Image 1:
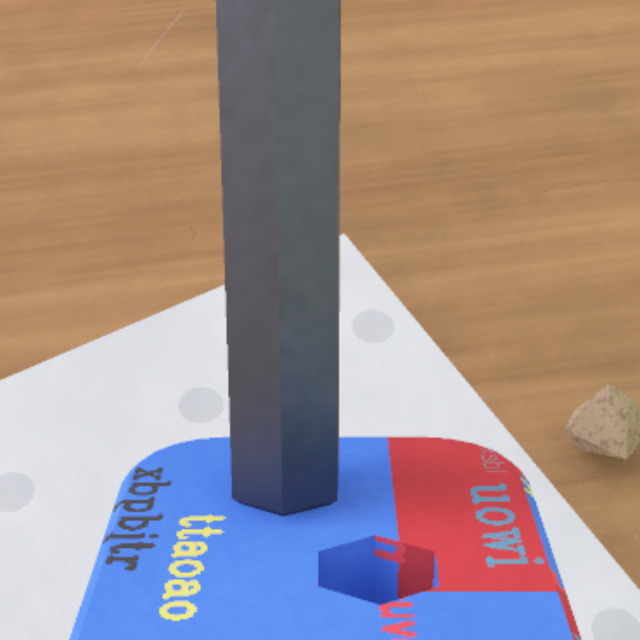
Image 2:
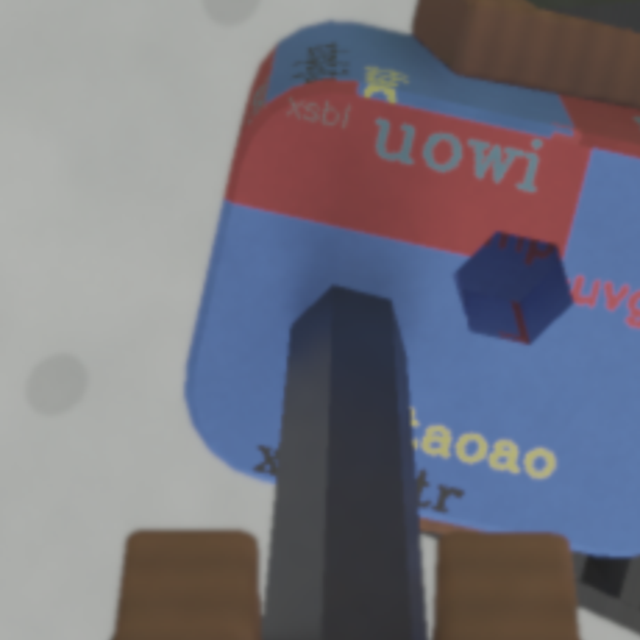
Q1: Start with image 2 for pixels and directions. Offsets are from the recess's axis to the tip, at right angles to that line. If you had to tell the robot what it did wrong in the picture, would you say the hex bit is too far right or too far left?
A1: I'd say it's too far left.
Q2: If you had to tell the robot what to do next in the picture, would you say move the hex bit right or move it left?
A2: I'd say move it right.
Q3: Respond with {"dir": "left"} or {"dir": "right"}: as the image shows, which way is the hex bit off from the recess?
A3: {"dir": "left"}
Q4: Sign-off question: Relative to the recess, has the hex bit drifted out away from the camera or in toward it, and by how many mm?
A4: Out away from the camera, 2.1 mm
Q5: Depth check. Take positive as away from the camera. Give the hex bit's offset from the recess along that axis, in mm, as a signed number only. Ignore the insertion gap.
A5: +2.1
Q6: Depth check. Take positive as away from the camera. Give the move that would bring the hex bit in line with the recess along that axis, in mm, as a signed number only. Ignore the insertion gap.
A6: -2.1
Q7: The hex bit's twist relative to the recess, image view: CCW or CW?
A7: CW
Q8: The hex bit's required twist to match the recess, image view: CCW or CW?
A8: CCW
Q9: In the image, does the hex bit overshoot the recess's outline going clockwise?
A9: Yes.
